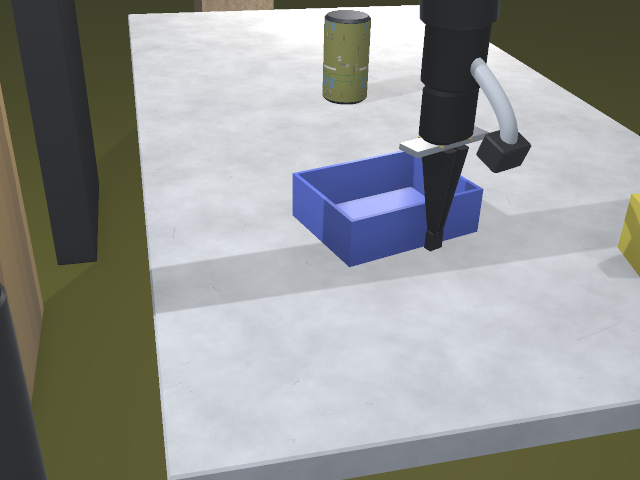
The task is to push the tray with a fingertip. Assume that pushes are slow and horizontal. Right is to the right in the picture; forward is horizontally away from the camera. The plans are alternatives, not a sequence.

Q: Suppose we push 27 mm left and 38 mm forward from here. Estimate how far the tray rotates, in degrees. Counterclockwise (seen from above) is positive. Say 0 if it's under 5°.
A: 0

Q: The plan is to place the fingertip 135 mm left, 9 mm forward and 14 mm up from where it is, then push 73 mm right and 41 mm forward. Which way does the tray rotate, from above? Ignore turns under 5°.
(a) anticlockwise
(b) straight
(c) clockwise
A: b

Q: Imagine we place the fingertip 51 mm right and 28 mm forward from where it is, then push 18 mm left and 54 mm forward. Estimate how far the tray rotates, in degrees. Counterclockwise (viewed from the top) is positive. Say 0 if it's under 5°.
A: 22

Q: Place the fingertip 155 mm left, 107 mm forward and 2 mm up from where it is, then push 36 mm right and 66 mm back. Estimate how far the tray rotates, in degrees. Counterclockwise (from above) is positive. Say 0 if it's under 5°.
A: 21

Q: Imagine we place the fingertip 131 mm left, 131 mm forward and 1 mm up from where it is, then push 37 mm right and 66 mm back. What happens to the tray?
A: It slides, and turns counterclockwise by about 15° (seen from above).

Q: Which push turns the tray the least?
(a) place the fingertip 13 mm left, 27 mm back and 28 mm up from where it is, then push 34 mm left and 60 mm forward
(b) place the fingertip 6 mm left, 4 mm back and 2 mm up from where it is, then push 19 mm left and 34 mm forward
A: (b)

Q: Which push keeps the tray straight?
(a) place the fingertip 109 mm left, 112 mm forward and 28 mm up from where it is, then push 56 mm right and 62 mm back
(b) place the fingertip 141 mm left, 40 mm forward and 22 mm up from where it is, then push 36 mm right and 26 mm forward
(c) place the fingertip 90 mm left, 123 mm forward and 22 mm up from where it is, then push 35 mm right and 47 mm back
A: (c)

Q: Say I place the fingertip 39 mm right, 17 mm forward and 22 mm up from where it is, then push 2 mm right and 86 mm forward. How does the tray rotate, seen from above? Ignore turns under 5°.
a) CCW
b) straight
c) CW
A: a

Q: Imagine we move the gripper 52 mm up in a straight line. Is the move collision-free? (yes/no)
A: yes
